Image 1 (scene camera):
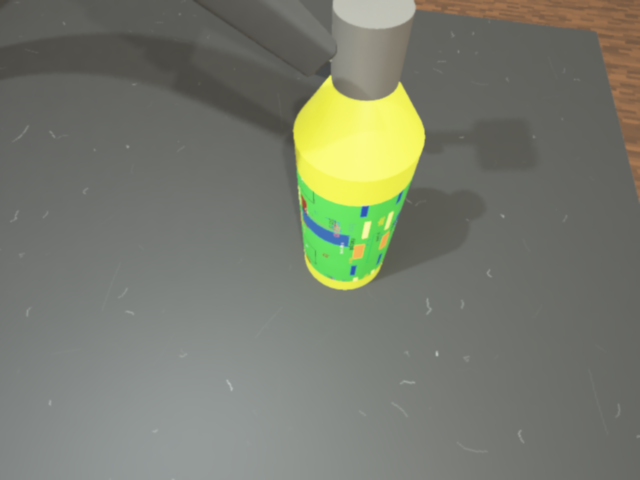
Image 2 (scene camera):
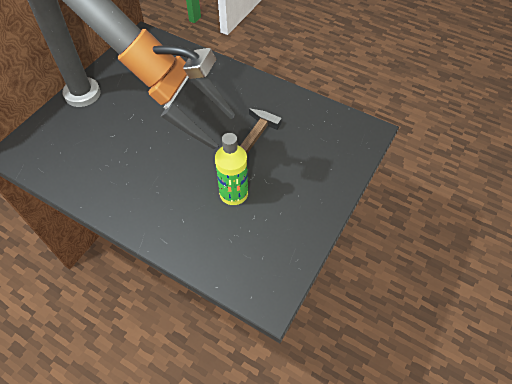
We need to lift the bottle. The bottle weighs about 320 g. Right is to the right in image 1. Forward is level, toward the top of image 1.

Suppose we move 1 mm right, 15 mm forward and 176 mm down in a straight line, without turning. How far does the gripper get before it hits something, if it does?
About 40 mm
